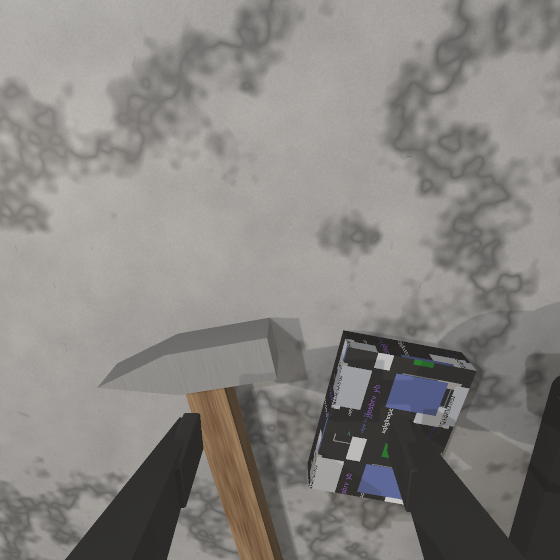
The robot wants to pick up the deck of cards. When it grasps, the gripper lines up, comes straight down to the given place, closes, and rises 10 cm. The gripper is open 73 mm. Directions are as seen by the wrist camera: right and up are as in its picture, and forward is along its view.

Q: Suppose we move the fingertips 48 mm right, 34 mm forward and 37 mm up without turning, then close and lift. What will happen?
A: It slips out as the fingers close.
